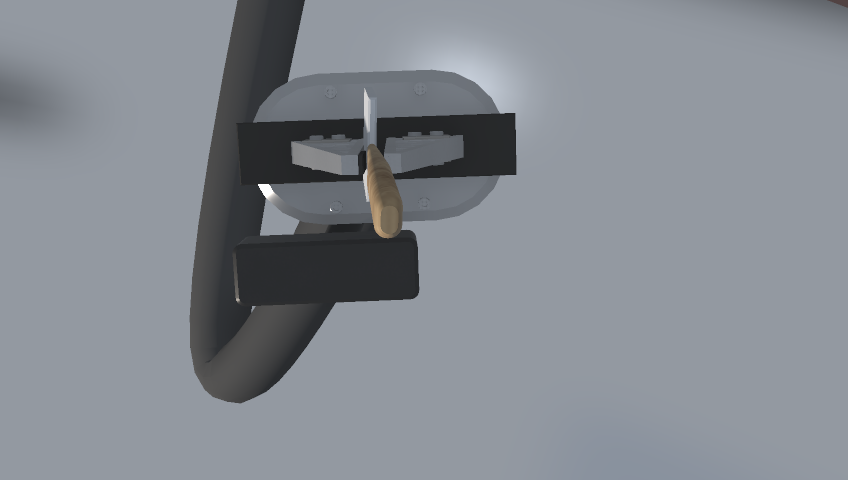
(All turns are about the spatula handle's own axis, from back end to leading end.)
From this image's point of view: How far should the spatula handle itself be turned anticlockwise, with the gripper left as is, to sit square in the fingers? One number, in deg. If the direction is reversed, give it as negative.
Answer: 4
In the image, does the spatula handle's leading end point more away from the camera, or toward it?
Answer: Toward
